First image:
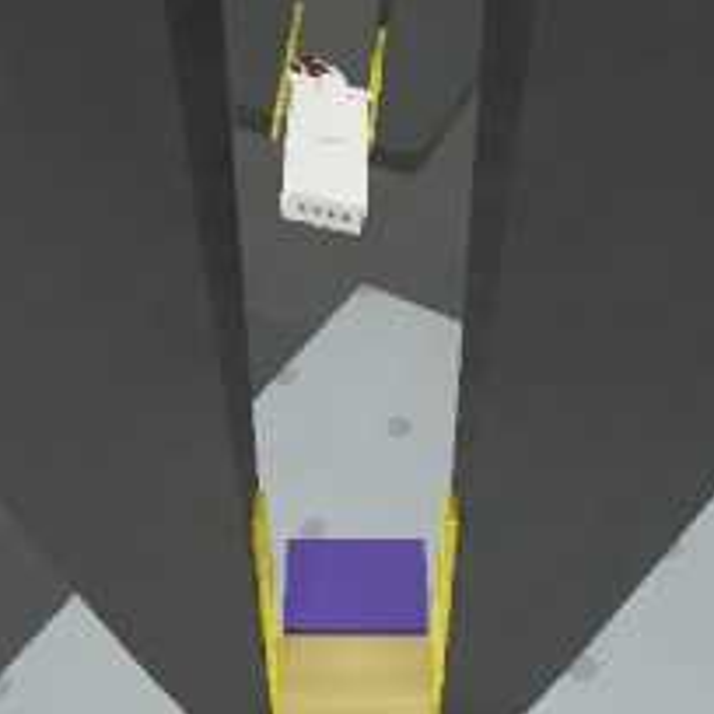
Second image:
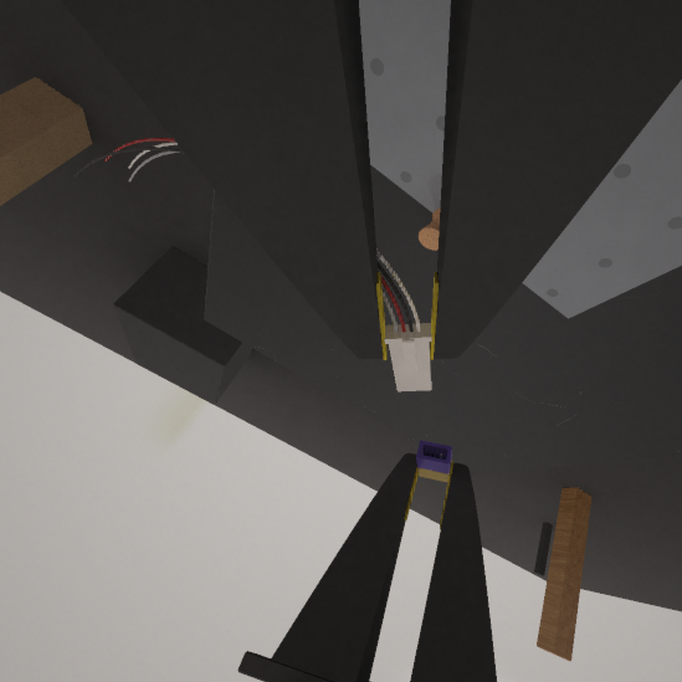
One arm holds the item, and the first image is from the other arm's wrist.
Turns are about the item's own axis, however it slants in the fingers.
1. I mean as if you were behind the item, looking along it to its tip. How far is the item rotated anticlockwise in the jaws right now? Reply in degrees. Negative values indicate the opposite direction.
0
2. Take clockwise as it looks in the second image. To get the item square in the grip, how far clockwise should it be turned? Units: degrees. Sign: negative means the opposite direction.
0
